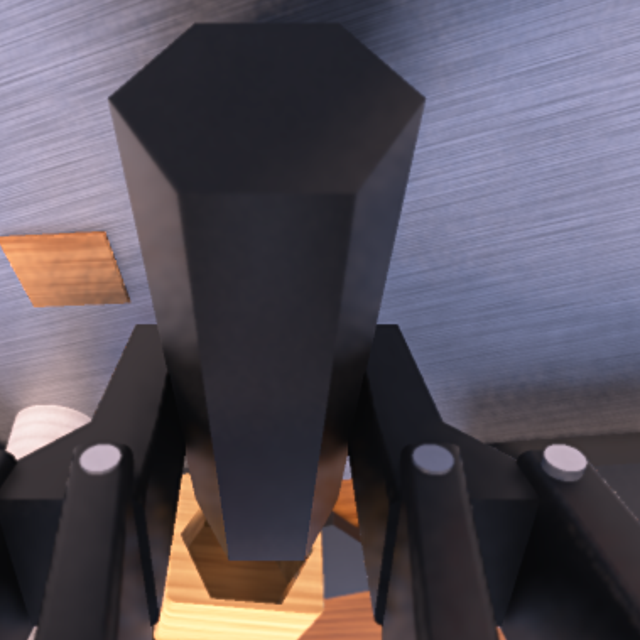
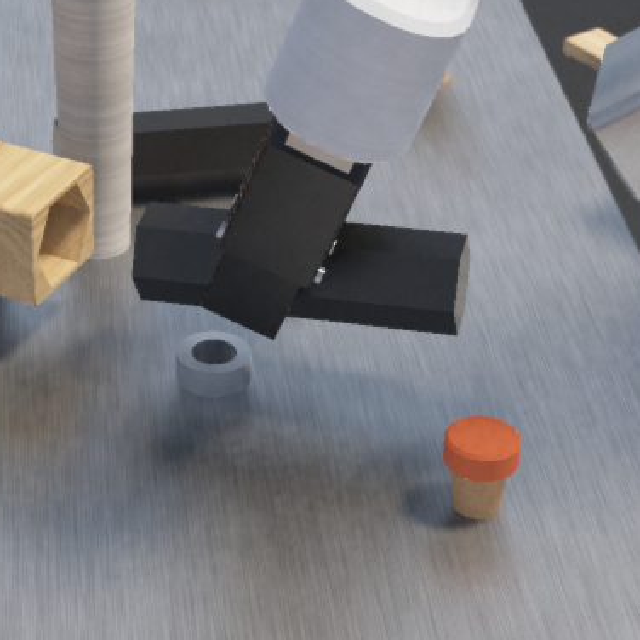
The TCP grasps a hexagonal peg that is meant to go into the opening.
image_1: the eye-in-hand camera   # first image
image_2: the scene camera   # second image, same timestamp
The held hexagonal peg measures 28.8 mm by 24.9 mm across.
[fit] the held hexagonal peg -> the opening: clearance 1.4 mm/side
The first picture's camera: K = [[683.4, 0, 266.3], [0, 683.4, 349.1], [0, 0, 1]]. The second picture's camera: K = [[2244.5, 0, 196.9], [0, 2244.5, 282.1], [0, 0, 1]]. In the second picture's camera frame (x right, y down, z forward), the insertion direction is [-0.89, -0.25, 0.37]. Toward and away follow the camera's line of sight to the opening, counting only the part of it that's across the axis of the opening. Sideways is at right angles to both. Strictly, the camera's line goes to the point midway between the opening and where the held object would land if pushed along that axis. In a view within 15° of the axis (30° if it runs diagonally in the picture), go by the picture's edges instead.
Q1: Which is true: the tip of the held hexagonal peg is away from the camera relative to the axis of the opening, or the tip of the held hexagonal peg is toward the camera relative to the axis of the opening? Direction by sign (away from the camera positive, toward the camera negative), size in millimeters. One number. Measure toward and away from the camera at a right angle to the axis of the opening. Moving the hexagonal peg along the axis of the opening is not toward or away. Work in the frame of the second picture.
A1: 0

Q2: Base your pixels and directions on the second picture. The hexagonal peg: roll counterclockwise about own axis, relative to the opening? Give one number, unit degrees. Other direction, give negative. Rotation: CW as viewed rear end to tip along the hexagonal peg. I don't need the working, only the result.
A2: 1.4

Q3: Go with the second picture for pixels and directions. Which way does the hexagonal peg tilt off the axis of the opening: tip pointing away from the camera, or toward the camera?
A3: Toward

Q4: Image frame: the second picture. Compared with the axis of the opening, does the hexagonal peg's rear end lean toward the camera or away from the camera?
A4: Away

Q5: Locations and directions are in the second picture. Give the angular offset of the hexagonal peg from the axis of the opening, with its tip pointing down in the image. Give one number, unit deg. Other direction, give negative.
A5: 8.7
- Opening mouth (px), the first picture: (248, 541)
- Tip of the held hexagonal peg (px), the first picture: (266, 499)
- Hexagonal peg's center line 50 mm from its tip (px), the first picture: (266, 361)
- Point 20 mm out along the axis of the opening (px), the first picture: (266, 506)
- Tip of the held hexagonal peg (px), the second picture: (145, 250)
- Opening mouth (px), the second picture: (64, 235)
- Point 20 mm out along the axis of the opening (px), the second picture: (123, 251)
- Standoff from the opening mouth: 26 mm
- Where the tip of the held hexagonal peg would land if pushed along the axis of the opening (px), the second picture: (66, 229)
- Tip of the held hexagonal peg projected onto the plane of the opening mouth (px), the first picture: (243, 546)
